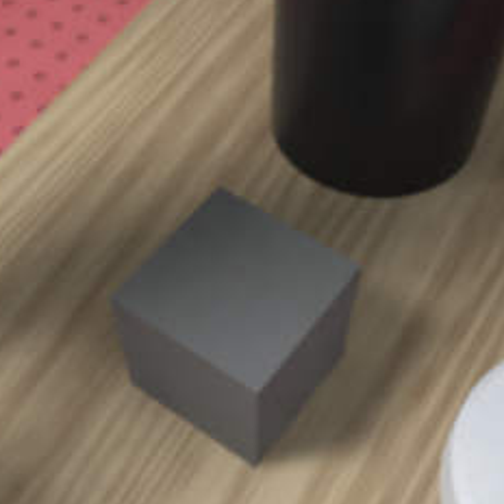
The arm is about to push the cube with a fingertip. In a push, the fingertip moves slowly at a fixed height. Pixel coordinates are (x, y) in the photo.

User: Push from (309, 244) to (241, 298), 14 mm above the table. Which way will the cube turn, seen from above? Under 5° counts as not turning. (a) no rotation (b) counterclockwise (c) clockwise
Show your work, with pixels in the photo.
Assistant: In the photo, it goes mostly left.
The center of mass is at (237, 329). Projected to the push's height, it's at (238, 346).
The push's line passes above the center of mass.
Pushing left, above the center of mass, turns it counterclockwise.
Answer: b
